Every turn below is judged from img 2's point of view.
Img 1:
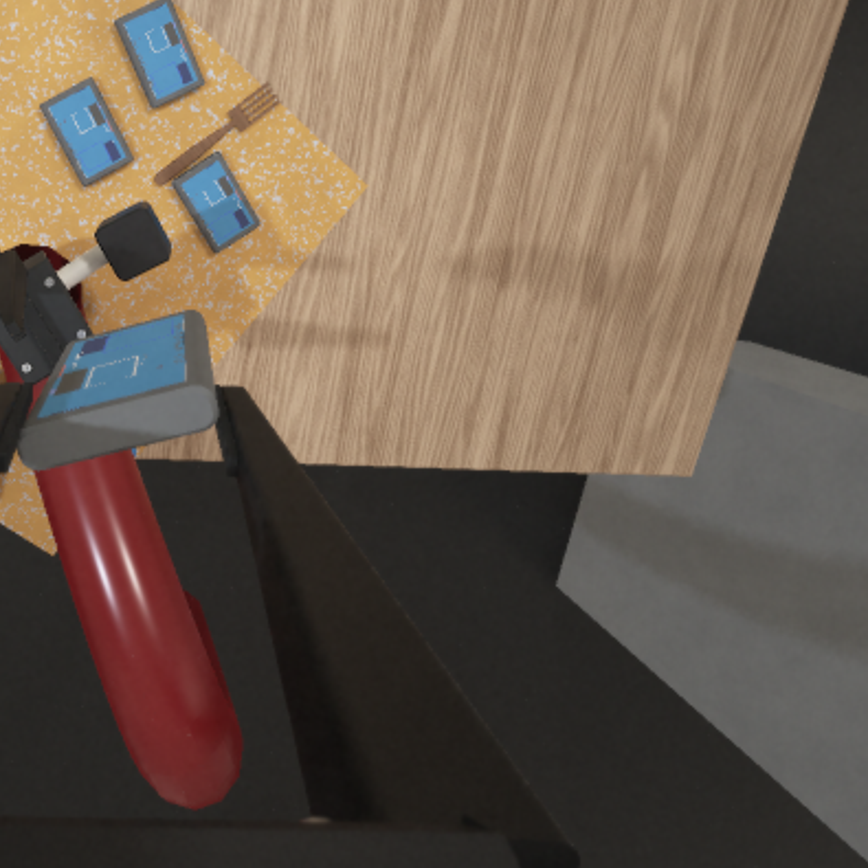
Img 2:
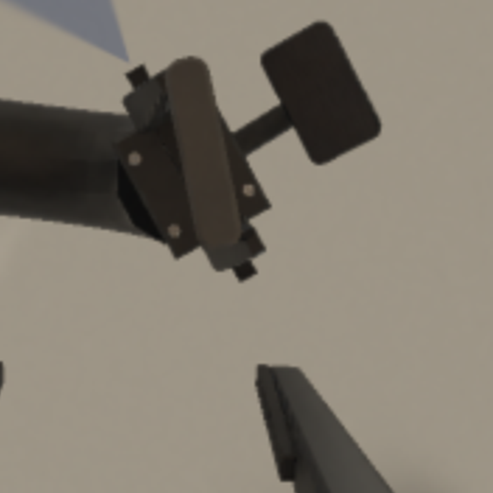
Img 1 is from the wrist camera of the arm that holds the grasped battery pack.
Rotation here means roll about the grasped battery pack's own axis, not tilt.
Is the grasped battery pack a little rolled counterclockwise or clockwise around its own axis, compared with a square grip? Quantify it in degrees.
17° clockwise
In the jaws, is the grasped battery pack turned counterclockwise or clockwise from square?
clockwise
